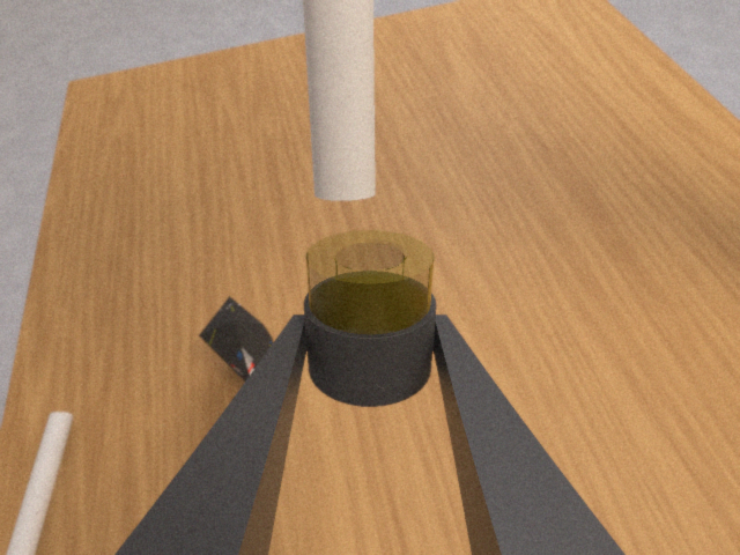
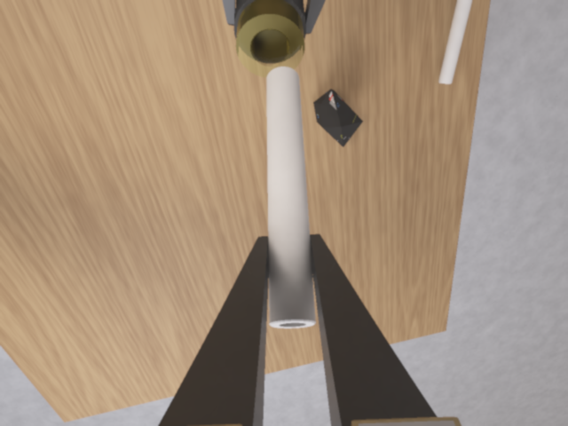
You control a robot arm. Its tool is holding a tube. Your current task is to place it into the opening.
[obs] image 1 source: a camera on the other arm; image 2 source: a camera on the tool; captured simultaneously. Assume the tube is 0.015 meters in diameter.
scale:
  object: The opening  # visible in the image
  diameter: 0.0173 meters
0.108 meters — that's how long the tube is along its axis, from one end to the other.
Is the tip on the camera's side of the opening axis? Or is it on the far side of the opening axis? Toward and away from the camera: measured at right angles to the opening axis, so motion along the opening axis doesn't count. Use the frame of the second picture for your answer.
Far side
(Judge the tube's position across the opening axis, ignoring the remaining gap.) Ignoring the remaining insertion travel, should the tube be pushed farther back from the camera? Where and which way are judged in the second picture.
No.
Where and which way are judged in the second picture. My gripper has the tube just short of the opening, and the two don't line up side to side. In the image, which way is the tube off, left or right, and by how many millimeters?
Right, 5.3 mm
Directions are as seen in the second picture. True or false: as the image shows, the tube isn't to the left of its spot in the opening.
True
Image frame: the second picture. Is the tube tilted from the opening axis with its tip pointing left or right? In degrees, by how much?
0 degrees
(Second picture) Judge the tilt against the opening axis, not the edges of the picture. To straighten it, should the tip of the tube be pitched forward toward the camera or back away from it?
The tip should be pitched back away from the camera.
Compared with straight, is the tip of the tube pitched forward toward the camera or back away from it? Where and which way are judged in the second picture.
The tip is pitched forward toward the camera.
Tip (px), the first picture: (344, 194)
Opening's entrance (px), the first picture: (369, 253)
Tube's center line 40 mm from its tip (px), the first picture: (338, 8)
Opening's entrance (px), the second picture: (270, 48)
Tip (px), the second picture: (282, 79)
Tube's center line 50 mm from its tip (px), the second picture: (286, 172)
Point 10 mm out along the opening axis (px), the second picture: (270, 62)
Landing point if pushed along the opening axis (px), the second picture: (282, 61)
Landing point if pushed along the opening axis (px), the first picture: (346, 243)
